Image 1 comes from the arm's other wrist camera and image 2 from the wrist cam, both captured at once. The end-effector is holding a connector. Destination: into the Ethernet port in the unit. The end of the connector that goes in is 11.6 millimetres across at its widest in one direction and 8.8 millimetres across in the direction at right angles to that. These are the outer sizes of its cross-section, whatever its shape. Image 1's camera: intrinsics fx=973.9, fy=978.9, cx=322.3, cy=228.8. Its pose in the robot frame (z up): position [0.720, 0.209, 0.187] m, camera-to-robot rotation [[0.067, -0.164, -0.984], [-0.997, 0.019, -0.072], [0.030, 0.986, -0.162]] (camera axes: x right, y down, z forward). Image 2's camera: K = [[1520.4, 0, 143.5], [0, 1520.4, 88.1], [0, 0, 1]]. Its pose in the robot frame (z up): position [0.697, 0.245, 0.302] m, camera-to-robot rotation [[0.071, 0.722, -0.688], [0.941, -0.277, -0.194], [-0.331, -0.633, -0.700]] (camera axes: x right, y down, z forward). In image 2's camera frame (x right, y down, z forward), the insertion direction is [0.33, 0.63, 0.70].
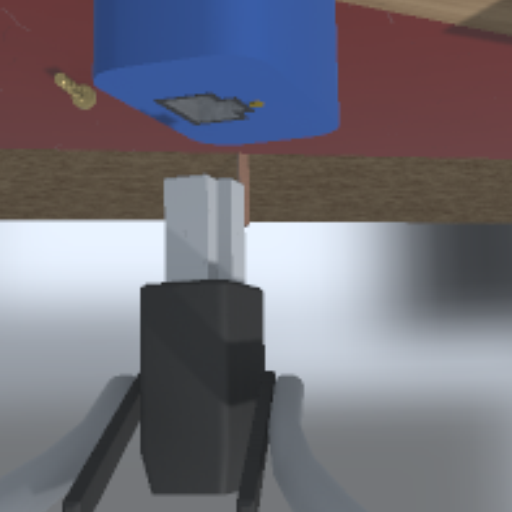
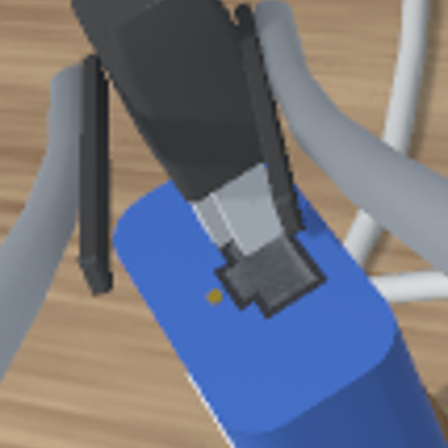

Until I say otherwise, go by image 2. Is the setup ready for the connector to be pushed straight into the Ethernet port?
Yes. It's lined up and straight, so guide it straight in.
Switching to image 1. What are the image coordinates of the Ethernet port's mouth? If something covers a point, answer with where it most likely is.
(203, 109)
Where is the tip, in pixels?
(202, 183)
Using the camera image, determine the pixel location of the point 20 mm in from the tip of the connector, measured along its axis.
(203, 321)
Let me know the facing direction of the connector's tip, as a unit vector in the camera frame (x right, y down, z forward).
[-0.03, -0.99, 0.16]
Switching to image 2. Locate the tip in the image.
(247, 213)
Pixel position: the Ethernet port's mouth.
(271, 262)
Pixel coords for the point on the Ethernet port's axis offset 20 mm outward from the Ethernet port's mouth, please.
(225, 170)
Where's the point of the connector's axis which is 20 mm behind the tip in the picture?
(198, 112)
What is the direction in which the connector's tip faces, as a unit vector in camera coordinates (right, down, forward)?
[0.33, 0.63, 0.70]
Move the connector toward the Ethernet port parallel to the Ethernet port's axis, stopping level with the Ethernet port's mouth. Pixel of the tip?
(272, 262)
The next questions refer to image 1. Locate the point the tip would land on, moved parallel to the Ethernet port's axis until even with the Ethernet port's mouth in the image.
(202, 109)
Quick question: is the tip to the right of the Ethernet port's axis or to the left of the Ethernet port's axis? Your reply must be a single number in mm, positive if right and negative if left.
-0.2
